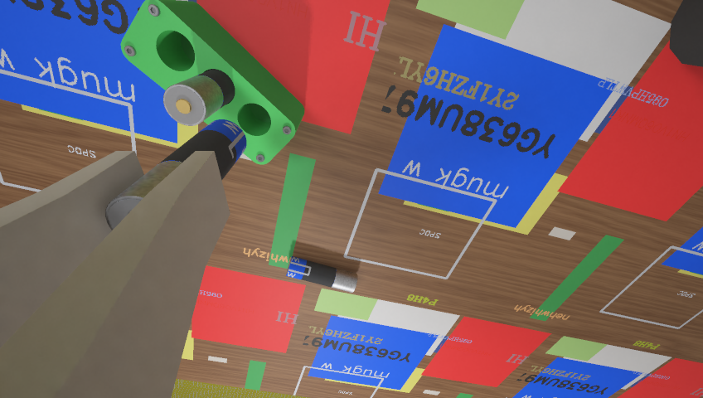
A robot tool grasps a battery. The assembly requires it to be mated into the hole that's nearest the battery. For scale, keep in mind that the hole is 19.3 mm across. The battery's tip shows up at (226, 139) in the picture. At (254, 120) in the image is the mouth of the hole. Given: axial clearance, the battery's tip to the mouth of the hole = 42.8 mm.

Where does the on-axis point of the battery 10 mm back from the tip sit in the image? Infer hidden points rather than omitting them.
(218, 147)

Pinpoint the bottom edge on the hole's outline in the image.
(257, 136)

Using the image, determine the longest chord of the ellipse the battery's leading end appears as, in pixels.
44 px

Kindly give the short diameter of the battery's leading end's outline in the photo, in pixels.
35 px

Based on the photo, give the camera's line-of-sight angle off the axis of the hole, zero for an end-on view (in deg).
24°

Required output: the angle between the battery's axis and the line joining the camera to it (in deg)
30°

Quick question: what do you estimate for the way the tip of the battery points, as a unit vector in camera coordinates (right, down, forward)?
[0.00, -0.53, 0.85]

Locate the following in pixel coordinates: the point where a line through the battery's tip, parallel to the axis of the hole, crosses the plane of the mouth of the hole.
(252, 112)

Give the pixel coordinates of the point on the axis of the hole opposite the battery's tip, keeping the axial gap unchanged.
(228, 148)

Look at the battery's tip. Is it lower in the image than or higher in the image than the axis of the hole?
Higher

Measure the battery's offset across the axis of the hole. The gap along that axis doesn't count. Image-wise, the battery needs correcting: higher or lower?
Lower
